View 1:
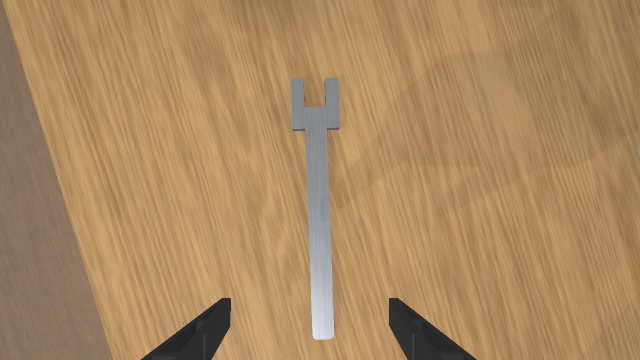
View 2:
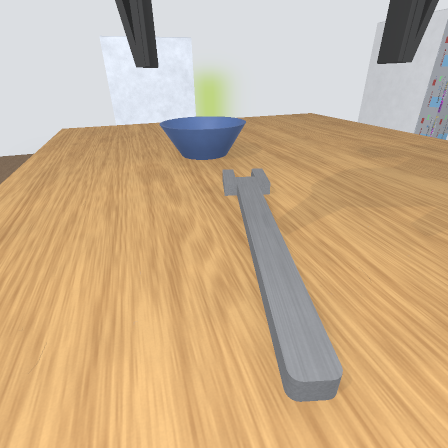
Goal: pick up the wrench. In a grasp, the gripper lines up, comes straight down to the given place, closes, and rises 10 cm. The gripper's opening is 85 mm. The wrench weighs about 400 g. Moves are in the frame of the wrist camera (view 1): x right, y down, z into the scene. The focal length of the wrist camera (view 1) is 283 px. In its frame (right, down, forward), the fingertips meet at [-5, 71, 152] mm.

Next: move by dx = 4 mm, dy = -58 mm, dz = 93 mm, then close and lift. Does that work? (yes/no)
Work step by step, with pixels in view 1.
Open fingertips: [269, 193] and [367, 194]
Their height above the table: 7 mm
Way in: clear.
The fingers overlap it by 4 mm from their tips.
Width at the pads: 18 mm
Once gripped, the pads press on it head-on.
Weight: about 400 g
Center of mass: [318, 196], 2 mm horizontally from the middle of where it's gripped
The pads can hold that.
Answer: yes

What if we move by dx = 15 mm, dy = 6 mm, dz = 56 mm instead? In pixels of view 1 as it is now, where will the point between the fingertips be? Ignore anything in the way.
[333, 284]

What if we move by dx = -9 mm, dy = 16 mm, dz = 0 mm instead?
[292, 341]

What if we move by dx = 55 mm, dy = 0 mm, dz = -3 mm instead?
[414, 314]

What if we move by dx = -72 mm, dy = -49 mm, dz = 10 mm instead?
[186, 218]
